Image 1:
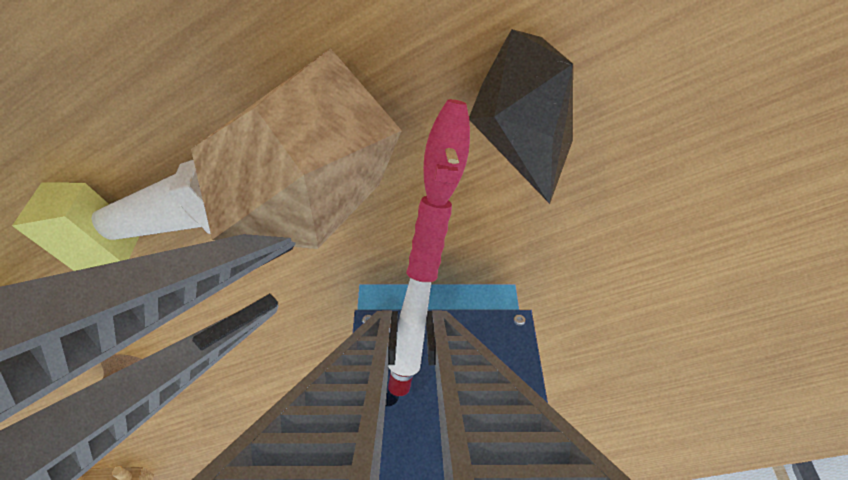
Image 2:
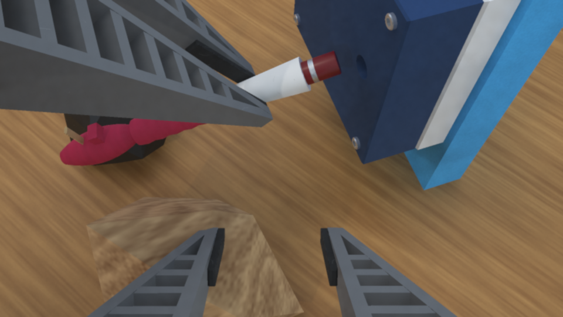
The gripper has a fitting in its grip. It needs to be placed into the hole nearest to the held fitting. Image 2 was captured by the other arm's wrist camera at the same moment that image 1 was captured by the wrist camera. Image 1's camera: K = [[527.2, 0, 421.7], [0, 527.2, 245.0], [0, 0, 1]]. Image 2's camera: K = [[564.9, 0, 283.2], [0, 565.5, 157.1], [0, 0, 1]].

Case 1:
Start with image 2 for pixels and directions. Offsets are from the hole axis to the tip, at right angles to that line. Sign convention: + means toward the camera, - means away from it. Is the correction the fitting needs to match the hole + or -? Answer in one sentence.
The correction is +.
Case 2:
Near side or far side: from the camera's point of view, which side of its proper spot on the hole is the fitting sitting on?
Far side
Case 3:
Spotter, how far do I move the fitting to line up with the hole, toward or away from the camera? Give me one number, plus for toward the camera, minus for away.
+1.9 mm
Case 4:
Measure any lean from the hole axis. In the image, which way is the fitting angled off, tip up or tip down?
Tip up
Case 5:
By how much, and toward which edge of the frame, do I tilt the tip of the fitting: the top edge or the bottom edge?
4° toward the bottom edge
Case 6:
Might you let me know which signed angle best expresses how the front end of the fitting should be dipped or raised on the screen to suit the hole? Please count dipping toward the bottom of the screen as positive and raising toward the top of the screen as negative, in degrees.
+4°
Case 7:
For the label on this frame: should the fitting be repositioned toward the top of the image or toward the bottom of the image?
Bottom
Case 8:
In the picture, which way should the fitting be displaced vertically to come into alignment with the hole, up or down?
Down
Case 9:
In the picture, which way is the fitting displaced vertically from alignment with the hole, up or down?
Up
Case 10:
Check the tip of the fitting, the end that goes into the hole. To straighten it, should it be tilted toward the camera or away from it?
Away from it
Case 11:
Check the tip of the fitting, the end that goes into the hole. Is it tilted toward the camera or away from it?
Toward the camera
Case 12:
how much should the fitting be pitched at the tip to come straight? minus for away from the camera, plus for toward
-23°
